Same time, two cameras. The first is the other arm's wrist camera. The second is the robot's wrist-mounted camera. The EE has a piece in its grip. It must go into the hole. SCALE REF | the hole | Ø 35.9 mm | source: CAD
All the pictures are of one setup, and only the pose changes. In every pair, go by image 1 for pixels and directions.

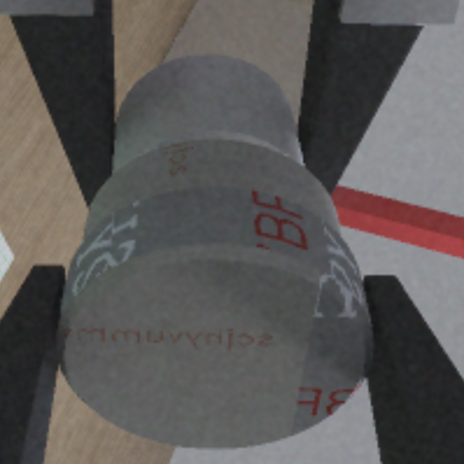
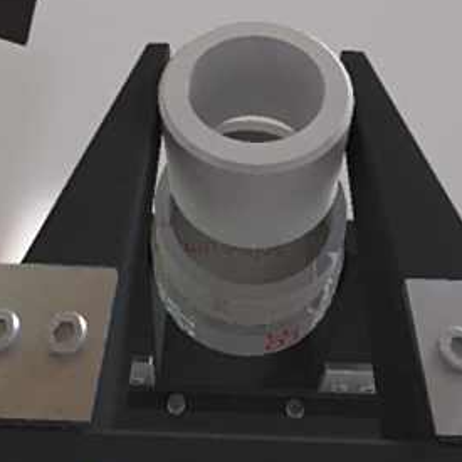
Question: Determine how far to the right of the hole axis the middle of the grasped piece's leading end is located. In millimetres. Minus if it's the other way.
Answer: -0.1

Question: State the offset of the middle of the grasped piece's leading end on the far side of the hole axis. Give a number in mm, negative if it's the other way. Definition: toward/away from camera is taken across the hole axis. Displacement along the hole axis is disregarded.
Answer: 2.2
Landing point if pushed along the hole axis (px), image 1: (210, 251)
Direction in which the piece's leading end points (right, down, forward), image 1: [0.00, 0.64, -0.77]

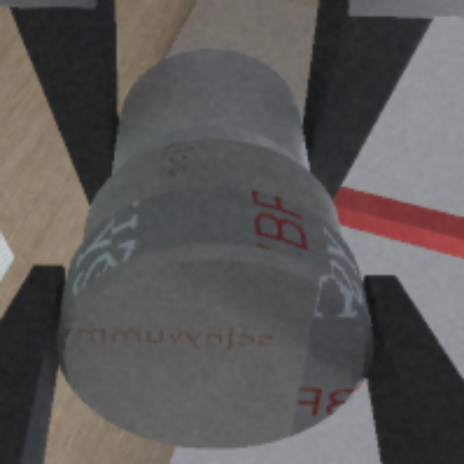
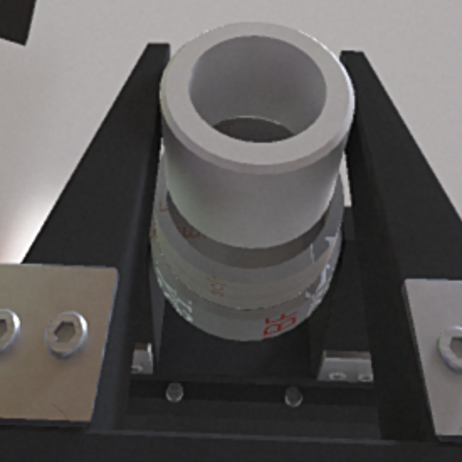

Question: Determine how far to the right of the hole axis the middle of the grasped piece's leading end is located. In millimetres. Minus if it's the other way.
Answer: 0.0

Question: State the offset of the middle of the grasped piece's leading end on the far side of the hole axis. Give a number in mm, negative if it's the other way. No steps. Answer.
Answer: 0.0
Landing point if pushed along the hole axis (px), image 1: (211, 241)
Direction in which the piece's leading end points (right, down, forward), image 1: [-0.03, 0.64, -0.77]

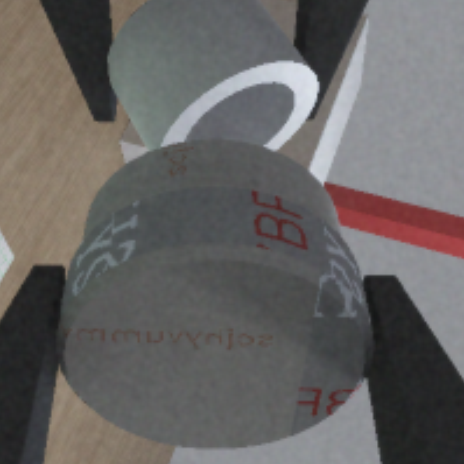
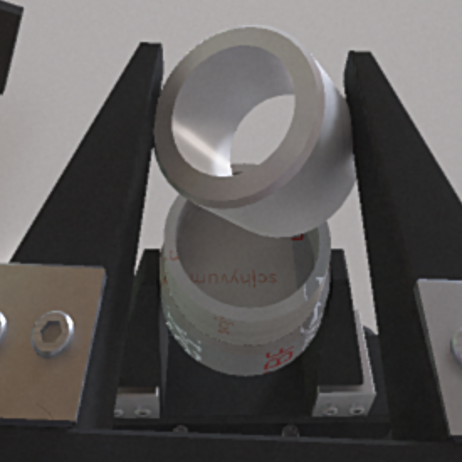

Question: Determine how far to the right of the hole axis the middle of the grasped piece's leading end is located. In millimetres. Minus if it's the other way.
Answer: 5.8
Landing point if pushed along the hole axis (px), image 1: (246, 241)
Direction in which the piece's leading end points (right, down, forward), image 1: [0.44, 0.77, -0.46]

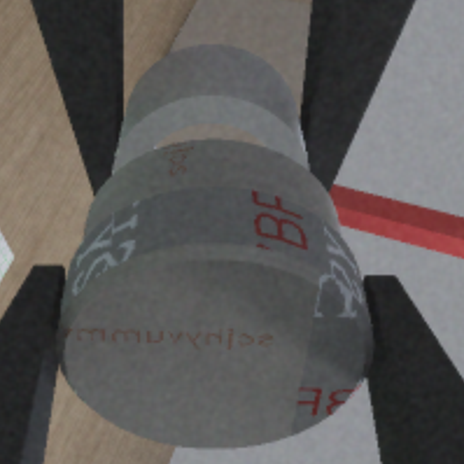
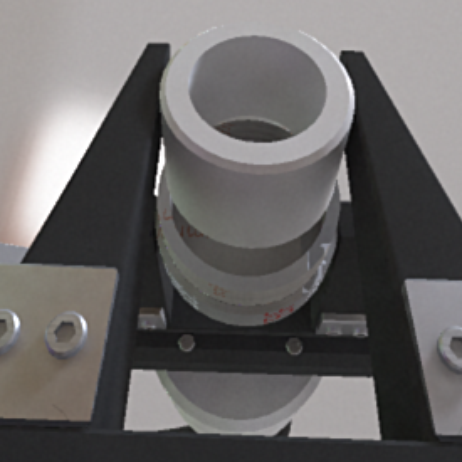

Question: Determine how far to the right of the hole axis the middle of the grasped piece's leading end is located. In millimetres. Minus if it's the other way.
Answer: 0.0

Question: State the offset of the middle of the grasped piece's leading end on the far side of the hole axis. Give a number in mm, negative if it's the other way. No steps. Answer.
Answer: -0.1
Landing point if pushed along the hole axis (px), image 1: (211, 241)
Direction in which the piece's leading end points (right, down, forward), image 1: [-0.05, 0.51, -0.86]

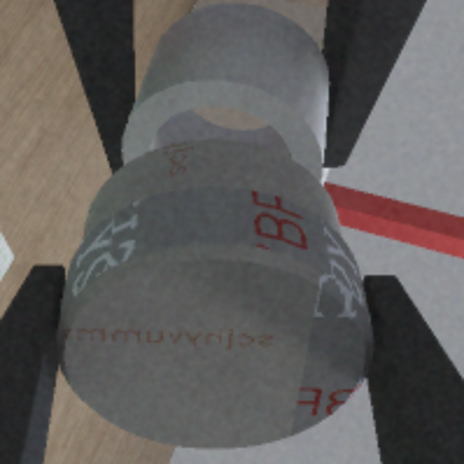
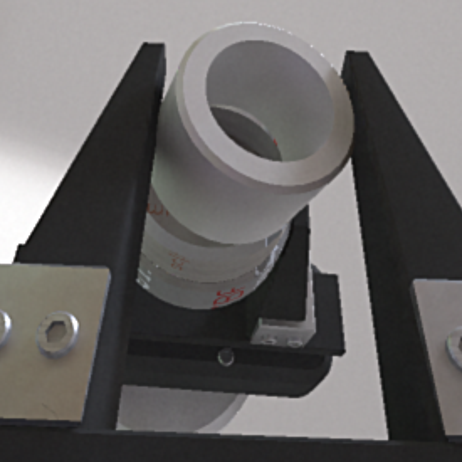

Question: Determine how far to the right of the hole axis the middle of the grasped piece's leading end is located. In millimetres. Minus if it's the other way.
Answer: 1.8

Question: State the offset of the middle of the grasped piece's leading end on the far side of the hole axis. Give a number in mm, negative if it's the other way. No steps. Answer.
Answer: -4.7
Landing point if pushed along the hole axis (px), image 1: (222, 219)
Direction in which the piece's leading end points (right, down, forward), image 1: [-0.19, 0.68, -0.71]
